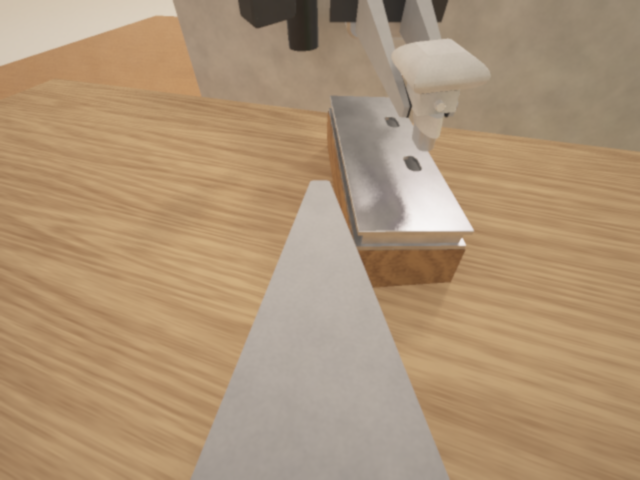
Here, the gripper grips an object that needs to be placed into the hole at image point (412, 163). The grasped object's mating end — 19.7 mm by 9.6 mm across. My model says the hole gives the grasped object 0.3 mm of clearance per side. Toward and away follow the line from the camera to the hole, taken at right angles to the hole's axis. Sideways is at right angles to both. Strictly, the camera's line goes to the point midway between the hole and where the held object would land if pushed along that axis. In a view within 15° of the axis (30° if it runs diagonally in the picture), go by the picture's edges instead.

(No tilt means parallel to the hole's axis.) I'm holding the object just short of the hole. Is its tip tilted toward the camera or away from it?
Away from the camera.
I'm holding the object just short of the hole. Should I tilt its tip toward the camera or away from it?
Toward the camera.
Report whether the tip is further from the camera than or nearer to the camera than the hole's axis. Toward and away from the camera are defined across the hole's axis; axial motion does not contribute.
Nearer
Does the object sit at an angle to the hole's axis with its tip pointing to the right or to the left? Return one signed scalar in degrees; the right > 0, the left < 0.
+7
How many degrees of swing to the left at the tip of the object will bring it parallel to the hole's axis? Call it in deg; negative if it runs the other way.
+7
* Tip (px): (422, 143)
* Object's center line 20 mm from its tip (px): (428, 109)
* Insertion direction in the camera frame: [-0.05, 0.69, 0.72]
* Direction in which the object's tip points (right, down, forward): [0.08, 0.69, 0.72]
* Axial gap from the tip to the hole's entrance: 27 mm
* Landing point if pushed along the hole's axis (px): (410, 181)
